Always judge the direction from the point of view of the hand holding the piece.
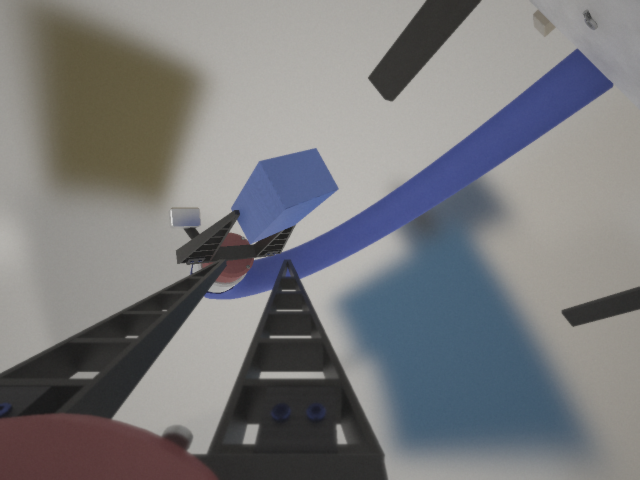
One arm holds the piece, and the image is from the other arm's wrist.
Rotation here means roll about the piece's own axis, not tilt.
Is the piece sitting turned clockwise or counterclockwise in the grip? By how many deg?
clockwise, 19 deg
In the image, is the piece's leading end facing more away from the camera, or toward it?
toward
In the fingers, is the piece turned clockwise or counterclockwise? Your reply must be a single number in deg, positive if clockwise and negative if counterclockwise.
19
